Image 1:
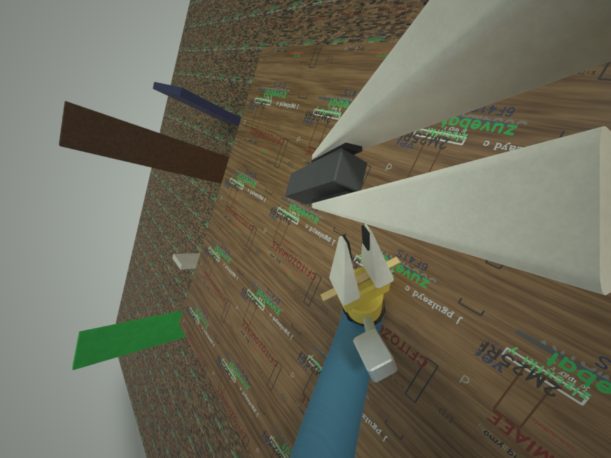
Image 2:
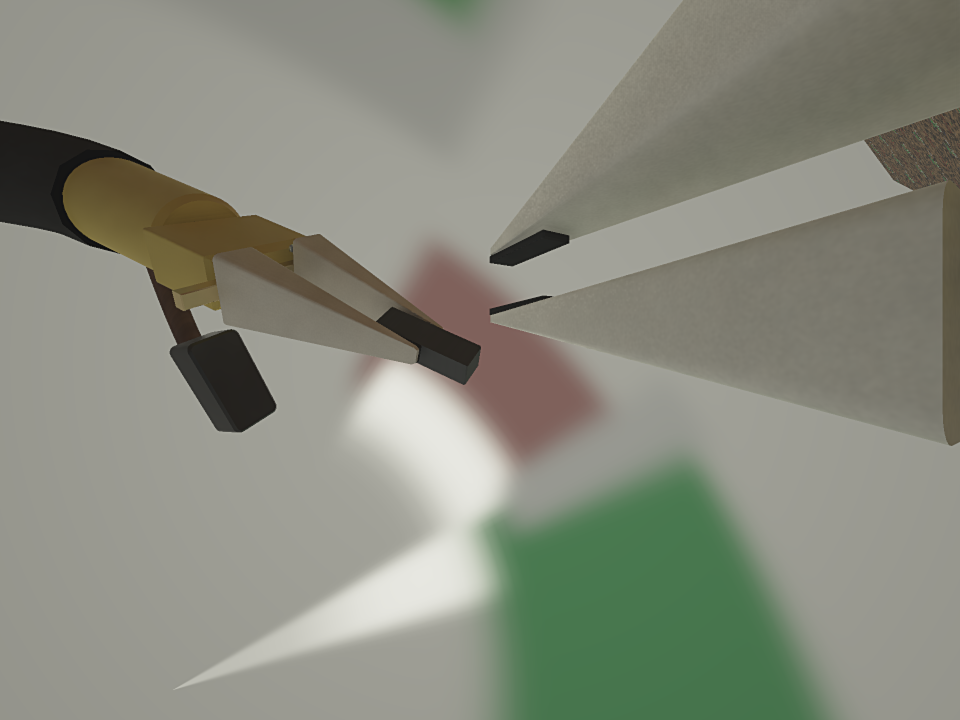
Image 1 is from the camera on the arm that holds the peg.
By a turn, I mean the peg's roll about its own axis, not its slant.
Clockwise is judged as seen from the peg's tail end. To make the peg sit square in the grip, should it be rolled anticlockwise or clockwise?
Anticlockwise
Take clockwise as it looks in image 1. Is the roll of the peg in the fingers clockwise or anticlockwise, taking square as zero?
Clockwise
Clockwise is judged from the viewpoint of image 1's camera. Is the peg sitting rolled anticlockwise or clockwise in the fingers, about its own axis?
Clockwise
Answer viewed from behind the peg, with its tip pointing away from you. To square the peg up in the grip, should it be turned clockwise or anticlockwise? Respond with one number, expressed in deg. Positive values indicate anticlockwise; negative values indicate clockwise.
+17
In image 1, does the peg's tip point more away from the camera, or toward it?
Away
